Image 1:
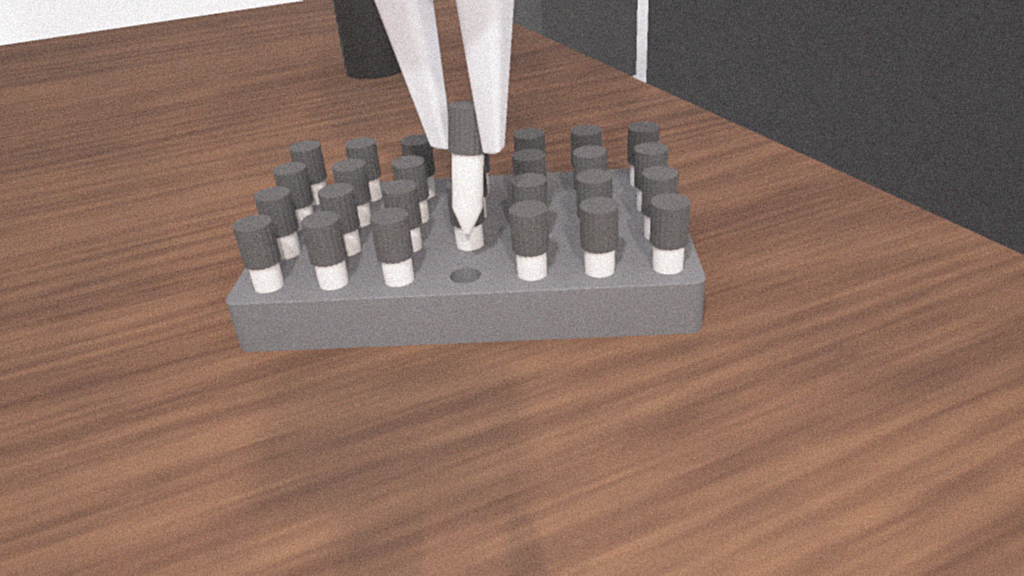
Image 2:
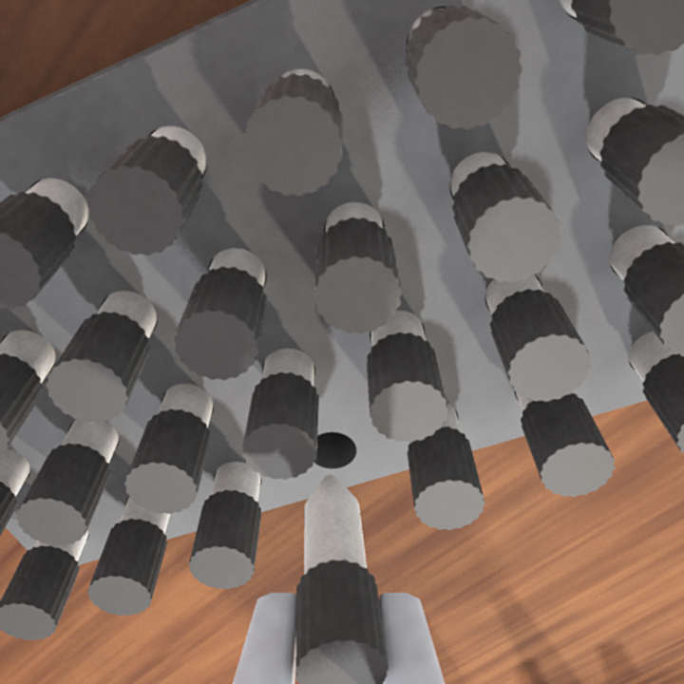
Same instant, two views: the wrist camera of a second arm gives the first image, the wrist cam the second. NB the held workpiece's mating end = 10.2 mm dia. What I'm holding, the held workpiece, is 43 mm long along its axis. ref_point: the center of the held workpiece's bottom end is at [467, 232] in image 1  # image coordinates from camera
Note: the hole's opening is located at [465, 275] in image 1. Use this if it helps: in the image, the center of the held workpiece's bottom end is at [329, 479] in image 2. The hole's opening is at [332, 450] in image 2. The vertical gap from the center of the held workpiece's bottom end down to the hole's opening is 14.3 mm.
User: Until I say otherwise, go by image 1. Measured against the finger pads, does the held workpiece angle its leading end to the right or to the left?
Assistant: Left
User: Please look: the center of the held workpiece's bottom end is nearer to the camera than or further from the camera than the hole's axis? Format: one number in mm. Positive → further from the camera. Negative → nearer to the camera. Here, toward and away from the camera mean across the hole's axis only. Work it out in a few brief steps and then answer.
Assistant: Image 1: leading end at [467, 232], hole at [465, 275]
Image 2: leading end at [329, 479], hole at [332, 450]
Let g be the gap along the axis, d the offset away from image 1's camera, and s the offset to the right in image 1
s ≈ 2.3 mm
In image 1 it looks 14.7 mm out along the axis: 0.86 g + 0.51 d = 14.7
In image 2 it looks 5.7 mm out along the axis: 0.67 g - 0.64 d - 0.37 s = 5.7
Solving: g = 14.3 mm, d = 4.7 mm
=> 4.7
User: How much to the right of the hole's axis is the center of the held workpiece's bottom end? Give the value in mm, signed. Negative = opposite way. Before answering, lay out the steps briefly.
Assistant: Leading end at [467, 232], hole at [465, 275]
Gap along the axis ≈ 14.3 mm
Pushed straight in, it lands at [471, 268]
Its miss has a component of 6.5 px to the right
Scale that way ≈ 2.86 px/mm
Offset = 6.5 / 2.86 = 2.3 mm
=> 2.3
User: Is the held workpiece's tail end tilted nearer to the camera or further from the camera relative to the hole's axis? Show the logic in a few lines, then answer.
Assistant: If it were straight, the held workpiece would be seen about 63° from end-on
It's seen about 68° from end-on
Its tail end leans 68 - 63 = 5° further from the camera, so its leading end points nearer to the camera
=> Further
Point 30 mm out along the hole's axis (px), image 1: [456, 196]
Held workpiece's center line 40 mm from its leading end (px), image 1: [468, 115]
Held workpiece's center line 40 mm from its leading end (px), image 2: [340, 652]
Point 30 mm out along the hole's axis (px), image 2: [330, 563]
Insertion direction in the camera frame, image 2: [0.00, -0.54, 0.84]
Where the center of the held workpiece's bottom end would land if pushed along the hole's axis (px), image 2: [330, 432]
